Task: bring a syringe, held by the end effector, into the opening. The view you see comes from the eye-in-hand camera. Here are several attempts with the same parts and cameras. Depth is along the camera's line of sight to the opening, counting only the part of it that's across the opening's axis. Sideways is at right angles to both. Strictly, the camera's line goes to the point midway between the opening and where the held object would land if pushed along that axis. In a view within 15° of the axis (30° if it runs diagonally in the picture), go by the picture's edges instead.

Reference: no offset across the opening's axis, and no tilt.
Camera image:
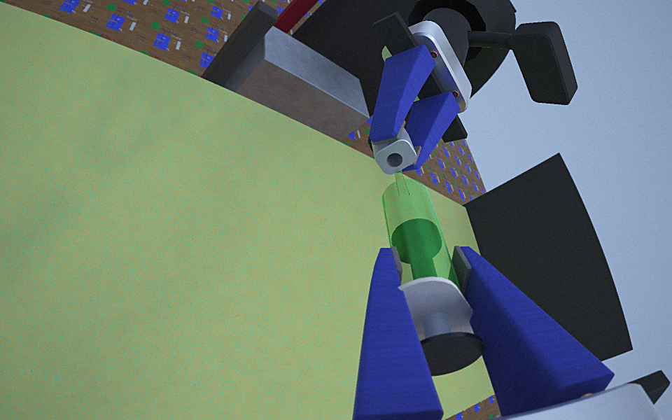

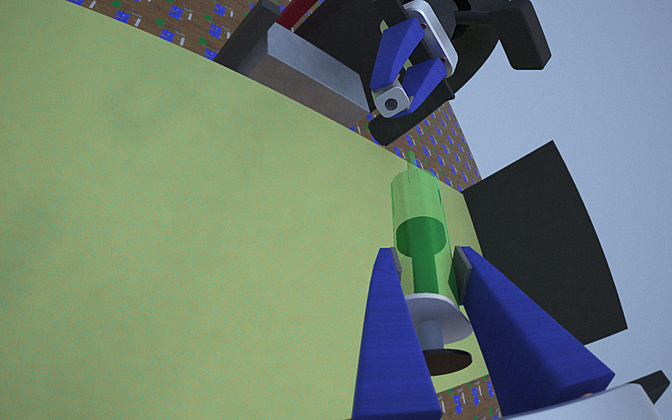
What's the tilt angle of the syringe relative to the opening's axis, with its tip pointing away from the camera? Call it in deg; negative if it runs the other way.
-7.3

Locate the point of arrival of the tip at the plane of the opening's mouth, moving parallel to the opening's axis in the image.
(391, 104)

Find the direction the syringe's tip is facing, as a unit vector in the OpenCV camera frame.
[0.06, -0.75, 0.66]
